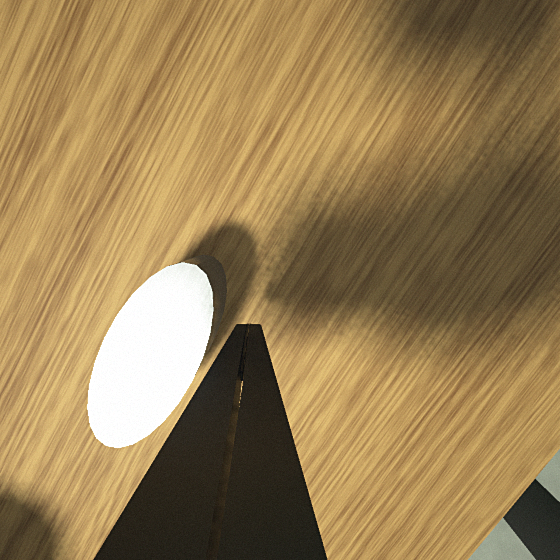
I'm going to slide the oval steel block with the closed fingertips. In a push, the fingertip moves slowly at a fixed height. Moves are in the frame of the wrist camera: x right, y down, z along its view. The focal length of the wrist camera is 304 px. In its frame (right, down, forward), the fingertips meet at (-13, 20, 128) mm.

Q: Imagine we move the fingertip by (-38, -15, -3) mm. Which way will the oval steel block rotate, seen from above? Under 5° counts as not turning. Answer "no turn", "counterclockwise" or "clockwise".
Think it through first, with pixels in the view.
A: The push goes from (249, 327) to (156, 292).
In the view, it goes mostly left.
The center of mass is at (164, 343). Projected to the push's height, it's at (159, 348).
The push's line passes above the center of mass.
Pushing left, above the center of mass, turns it counterclockwise.
Answer: counterclockwise

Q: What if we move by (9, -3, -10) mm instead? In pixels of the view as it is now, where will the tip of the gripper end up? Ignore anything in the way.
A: (269, 322)

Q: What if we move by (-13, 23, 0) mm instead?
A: (218, 382)

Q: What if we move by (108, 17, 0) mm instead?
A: (505, 366)

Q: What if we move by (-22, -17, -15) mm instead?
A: (186, 287)
